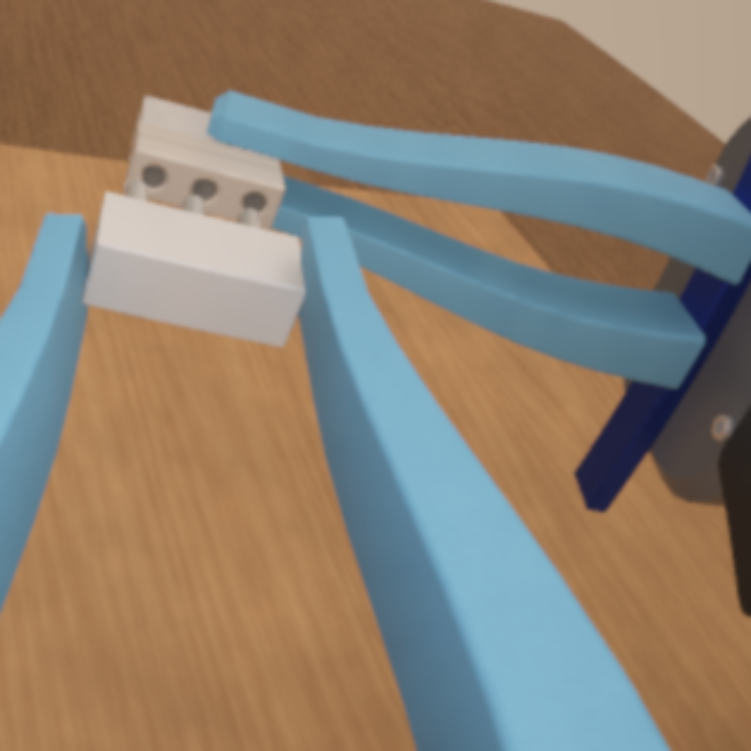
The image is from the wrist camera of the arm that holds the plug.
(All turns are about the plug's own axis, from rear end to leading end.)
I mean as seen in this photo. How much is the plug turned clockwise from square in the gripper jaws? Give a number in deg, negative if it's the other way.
15

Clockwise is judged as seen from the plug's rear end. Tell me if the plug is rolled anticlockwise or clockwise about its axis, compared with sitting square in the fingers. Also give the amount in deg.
15° clockwise

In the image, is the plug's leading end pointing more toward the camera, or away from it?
away

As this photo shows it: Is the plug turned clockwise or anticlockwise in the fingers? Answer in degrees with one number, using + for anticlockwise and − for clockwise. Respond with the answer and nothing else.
-15

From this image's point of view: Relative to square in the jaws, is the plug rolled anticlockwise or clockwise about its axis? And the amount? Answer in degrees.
15° clockwise
